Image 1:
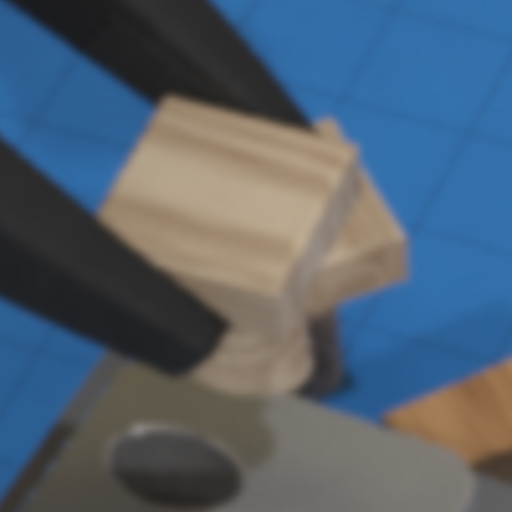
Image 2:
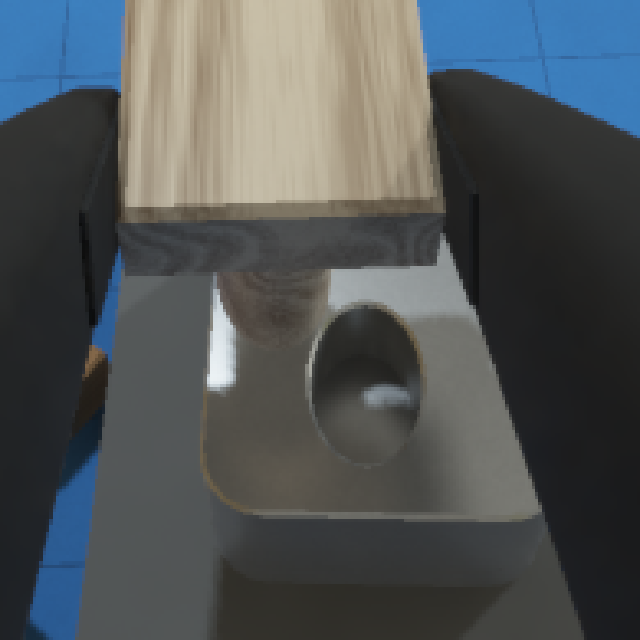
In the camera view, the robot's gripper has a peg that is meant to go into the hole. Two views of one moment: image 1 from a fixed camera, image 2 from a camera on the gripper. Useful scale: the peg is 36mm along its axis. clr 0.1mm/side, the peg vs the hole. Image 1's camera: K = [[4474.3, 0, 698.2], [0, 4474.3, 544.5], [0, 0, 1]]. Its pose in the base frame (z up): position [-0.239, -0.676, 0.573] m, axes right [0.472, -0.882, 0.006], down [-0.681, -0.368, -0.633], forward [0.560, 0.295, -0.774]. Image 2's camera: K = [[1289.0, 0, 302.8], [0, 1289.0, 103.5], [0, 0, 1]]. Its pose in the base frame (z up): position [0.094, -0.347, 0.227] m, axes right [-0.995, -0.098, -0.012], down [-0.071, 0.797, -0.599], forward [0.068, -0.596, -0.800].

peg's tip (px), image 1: [242, 356]
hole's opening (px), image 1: [174, 467]
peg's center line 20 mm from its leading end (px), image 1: [229, 264]
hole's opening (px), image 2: [366, 380]
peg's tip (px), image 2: [273, 268]
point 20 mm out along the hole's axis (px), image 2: [371, 302]
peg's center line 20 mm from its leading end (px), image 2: [274, 172]
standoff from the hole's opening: 15.7 mm
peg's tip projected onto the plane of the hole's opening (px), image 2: [277, 331]
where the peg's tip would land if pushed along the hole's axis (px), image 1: [250, 428]

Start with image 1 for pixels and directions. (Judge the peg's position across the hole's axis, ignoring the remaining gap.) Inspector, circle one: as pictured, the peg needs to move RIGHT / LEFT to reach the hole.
Left

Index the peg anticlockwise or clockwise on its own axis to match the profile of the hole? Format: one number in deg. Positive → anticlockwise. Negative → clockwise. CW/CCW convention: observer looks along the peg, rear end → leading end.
-5

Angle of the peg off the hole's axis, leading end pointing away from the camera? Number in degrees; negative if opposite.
2

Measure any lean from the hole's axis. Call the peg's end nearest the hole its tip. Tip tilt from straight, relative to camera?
2° away from the camera.

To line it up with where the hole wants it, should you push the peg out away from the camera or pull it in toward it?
Pull in

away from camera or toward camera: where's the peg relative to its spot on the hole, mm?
away from camera, 5.8 mm
